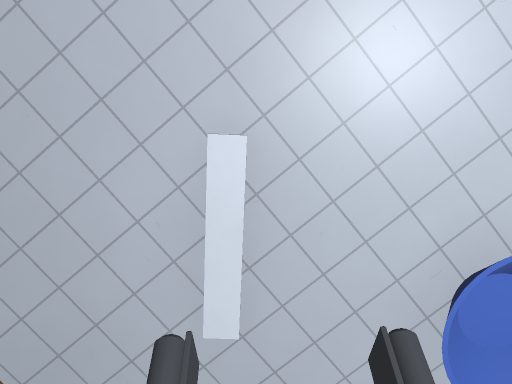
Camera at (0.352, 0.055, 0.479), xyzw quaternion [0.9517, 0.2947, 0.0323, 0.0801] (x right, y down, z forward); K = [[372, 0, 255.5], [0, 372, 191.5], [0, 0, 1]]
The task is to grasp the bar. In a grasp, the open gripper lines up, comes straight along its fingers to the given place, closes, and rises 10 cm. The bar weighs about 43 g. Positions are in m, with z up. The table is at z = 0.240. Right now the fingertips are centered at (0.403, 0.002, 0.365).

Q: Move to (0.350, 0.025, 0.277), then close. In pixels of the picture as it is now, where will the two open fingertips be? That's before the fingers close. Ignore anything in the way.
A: (160, 172) and (270, 170)

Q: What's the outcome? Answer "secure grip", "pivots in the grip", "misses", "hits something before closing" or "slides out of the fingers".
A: misses
